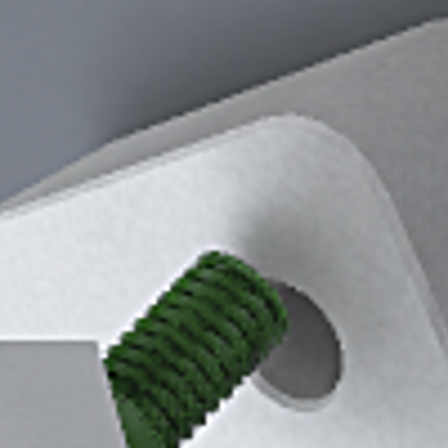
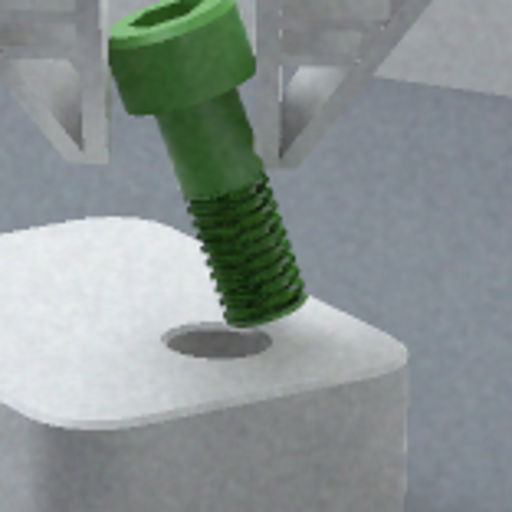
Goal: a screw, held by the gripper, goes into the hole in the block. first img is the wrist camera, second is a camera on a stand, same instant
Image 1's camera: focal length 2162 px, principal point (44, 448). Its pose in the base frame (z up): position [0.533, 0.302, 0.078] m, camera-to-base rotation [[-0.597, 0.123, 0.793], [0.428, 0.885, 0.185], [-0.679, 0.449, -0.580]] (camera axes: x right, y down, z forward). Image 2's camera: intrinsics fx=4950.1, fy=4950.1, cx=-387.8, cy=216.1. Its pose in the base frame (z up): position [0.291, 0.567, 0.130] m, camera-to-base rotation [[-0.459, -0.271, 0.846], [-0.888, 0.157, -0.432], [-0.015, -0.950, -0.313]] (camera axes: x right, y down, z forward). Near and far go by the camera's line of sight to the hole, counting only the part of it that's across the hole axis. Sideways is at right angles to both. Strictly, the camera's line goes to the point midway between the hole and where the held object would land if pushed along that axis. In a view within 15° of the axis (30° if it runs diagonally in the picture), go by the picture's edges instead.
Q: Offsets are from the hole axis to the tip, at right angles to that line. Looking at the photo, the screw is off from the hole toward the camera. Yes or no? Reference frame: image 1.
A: Yes
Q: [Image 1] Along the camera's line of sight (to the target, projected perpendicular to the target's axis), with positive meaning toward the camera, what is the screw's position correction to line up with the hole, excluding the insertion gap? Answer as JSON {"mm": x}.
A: {"mm": -2}
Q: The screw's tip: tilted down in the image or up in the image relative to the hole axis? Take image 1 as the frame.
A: Up
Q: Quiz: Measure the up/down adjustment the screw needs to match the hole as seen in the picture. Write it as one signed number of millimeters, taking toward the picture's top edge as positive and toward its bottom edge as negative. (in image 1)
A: -4 mm
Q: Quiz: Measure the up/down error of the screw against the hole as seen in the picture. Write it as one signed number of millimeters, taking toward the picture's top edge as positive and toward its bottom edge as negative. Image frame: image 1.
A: +4 mm
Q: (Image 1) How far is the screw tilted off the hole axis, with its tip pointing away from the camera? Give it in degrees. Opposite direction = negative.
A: -15.9
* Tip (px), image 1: (245, 294)
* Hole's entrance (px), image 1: (284, 345)
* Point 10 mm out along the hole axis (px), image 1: (189, 411)
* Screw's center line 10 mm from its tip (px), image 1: (147, 396)
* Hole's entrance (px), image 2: (216, 340)
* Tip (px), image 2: (267, 311)
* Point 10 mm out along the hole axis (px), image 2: (219, 234)
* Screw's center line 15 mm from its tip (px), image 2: (215, 157)
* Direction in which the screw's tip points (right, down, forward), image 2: [0.34, 0.91, 0.22]
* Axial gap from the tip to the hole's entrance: 2 mm
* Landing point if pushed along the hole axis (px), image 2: (266, 335)
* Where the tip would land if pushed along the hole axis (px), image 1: (266, 280)
